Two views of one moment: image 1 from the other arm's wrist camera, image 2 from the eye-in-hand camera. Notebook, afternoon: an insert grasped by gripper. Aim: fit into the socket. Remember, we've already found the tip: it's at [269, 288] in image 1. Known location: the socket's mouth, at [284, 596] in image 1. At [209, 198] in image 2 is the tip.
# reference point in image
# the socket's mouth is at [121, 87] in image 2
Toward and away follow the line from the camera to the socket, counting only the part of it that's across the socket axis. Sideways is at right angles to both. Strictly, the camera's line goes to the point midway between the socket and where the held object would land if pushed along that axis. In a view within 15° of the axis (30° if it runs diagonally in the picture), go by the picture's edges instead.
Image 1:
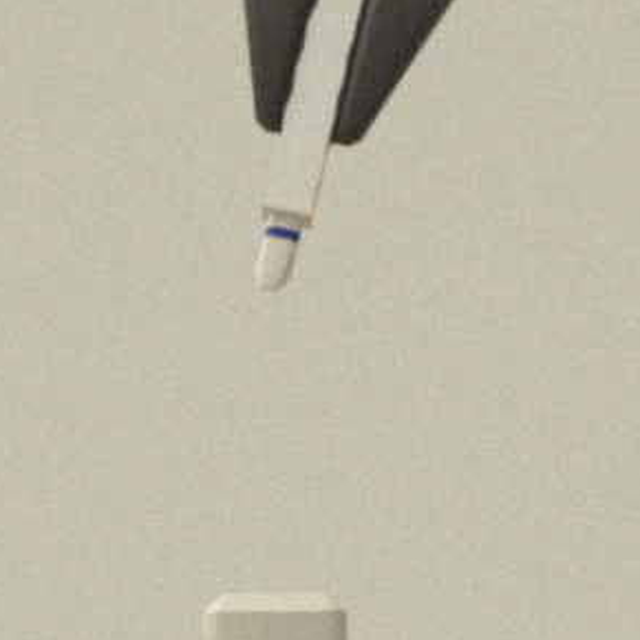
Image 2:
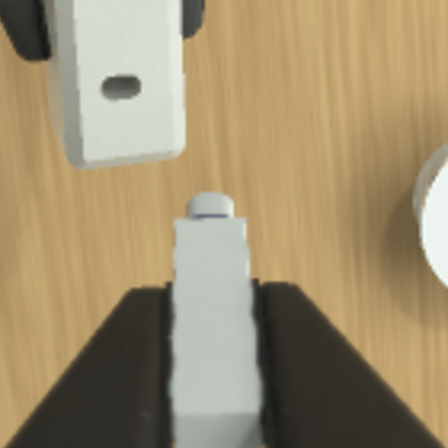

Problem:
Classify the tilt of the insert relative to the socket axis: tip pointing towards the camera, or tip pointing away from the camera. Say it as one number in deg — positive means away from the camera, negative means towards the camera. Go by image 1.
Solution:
1

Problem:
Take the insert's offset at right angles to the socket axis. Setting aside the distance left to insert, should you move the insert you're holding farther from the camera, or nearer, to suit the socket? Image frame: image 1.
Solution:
Farther

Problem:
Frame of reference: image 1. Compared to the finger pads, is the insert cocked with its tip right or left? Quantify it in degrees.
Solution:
0°

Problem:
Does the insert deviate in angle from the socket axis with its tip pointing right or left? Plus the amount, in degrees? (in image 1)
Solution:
left, 14°

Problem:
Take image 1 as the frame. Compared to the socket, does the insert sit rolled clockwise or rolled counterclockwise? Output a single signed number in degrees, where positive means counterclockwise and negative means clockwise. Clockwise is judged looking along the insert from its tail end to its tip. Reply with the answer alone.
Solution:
0

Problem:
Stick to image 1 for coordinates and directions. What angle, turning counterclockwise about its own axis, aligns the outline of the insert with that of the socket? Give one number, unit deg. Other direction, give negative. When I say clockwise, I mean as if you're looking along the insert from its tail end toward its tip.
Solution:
0

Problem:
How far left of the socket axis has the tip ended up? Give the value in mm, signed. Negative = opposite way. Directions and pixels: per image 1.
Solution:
1.6
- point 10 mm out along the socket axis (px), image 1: [283, 531]
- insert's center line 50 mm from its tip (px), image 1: [332, 32]
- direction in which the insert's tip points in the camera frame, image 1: [-0.23, 0.97, -0.10]
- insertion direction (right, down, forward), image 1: [0.01, 0.99, -0.12]
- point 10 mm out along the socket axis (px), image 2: [134, 109]
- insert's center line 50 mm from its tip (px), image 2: [217, 424]
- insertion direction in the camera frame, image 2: [-0.23, -0.31, 0.92]
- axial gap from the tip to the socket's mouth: 48.4 mm
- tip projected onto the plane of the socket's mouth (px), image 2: [130, 73]
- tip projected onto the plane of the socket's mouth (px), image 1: [273, 596]

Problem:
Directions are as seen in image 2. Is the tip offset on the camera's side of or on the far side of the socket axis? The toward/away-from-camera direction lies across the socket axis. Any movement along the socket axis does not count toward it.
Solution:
camera's side

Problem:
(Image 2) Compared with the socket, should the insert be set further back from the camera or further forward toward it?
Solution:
Further back
